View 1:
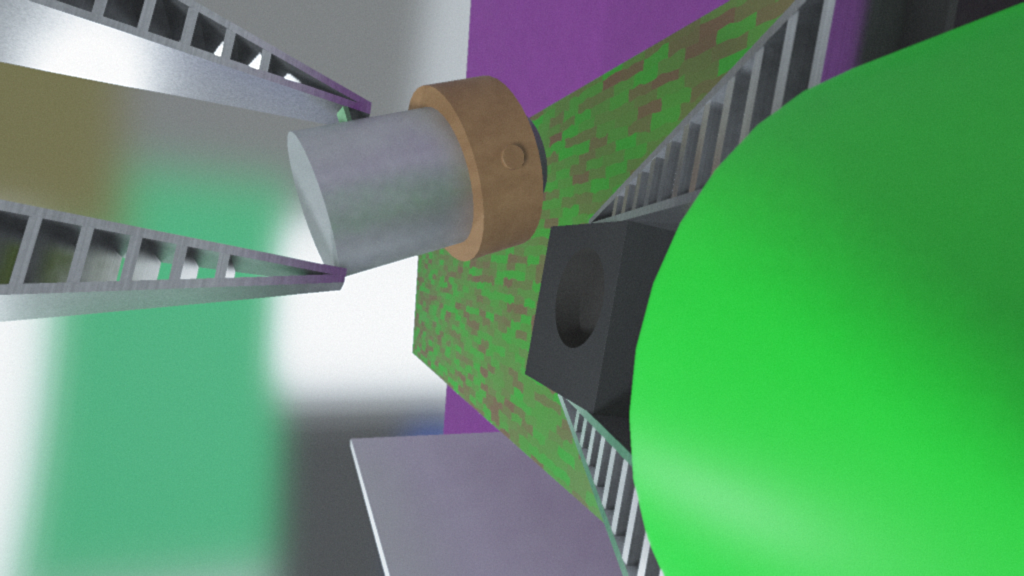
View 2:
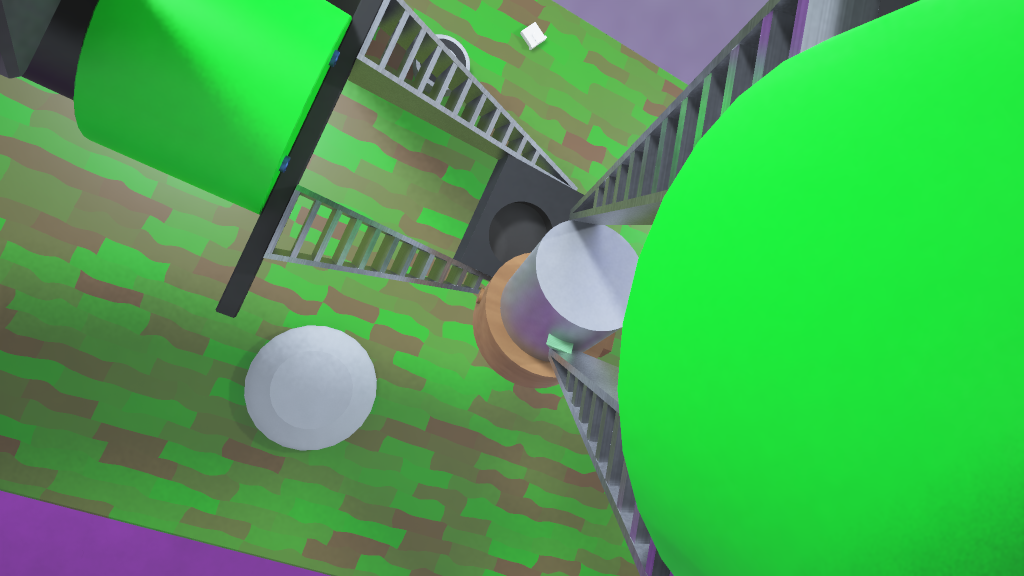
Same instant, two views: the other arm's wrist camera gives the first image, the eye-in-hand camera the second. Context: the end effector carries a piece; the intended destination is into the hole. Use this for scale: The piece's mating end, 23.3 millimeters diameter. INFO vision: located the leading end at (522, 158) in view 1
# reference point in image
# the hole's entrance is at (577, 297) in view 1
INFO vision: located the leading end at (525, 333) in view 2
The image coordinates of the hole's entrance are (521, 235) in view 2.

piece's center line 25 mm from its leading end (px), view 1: (427, 180)
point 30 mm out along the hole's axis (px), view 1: (456, 276)
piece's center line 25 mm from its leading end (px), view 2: (554, 307)
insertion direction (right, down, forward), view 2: [-0.28, -0.09, 0.96]
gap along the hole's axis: 16 mm
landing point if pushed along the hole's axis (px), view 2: (511, 326)
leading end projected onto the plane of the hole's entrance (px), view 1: (580, 173)
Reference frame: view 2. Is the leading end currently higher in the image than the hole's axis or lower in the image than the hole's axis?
lower
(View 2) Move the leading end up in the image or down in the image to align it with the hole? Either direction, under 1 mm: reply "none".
up
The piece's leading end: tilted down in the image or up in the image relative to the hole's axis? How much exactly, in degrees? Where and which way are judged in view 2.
down, 27.1 degrees
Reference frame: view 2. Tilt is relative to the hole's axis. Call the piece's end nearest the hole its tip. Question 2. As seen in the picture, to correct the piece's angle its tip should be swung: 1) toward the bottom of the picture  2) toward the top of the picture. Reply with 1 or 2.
2
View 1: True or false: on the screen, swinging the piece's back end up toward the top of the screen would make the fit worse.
False
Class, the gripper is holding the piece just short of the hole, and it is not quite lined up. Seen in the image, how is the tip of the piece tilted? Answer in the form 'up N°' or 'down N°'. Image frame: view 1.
up 25.1°
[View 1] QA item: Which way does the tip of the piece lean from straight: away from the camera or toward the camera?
The tip leans 10.9° away from the camera.
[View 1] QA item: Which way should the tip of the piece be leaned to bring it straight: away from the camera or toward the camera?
The tip should be leaned 10.9° toward the camera.
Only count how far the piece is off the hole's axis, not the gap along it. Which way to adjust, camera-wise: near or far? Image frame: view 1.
Near.
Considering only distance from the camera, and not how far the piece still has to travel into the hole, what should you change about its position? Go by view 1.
Move it closer to the camera
